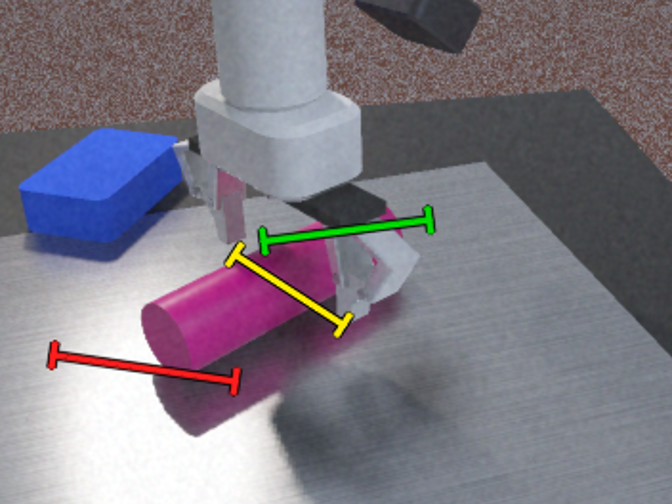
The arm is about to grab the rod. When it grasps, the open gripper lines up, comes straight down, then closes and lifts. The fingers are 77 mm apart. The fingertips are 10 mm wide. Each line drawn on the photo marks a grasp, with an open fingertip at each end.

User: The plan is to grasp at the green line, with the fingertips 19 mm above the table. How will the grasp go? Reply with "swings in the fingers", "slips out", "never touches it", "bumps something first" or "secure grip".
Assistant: slips out
